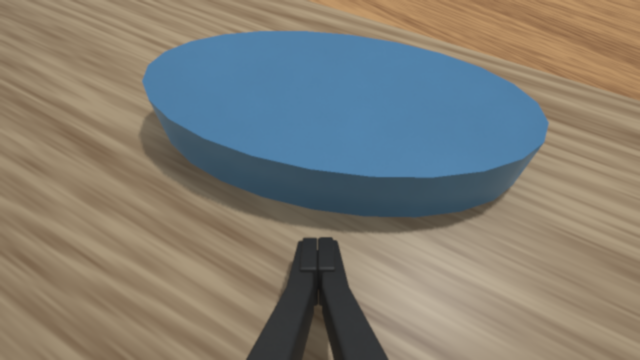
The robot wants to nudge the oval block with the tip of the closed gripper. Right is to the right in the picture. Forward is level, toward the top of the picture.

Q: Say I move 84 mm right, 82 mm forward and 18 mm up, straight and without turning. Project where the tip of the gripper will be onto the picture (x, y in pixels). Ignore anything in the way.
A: (499, 70)

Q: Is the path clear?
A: No

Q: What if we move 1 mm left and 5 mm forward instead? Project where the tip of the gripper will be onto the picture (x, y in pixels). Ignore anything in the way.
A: (316, 240)

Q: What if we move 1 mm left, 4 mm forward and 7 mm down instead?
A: (314, 253)
